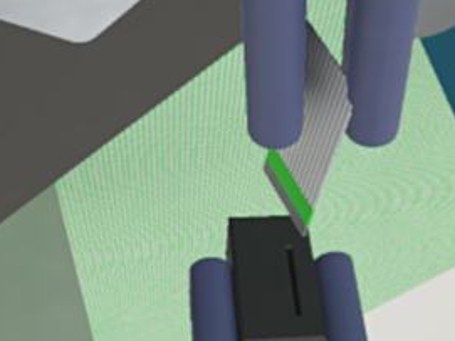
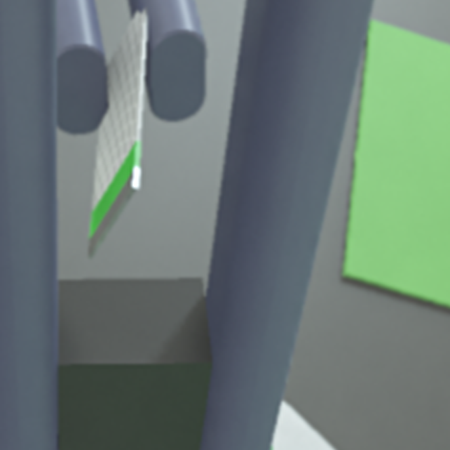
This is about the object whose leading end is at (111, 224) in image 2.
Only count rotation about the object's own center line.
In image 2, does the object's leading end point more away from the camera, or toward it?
toward
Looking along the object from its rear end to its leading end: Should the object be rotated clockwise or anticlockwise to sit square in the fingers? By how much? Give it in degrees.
clockwise, 26.8°
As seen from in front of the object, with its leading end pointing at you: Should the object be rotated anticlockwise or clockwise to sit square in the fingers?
anticlockwise
